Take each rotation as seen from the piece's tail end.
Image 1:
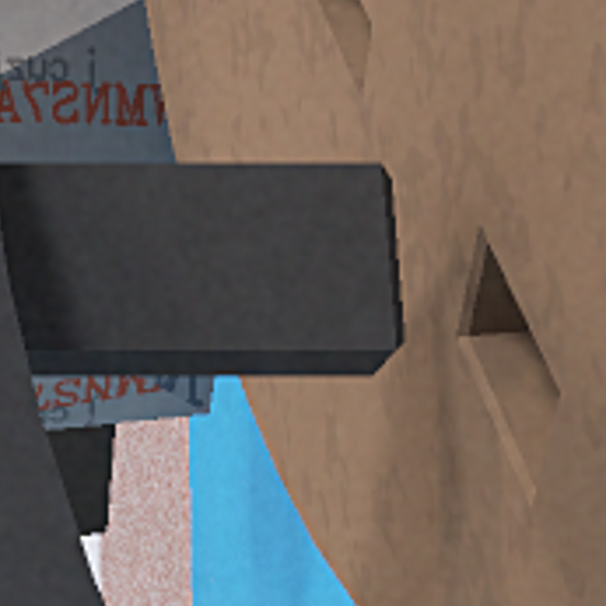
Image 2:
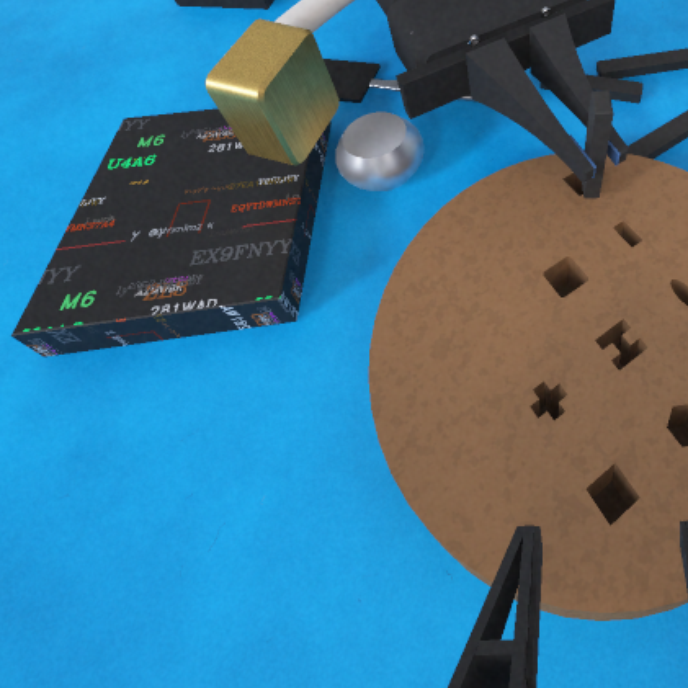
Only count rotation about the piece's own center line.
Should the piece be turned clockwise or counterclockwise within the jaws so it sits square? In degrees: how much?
Counterclockwise, 28°
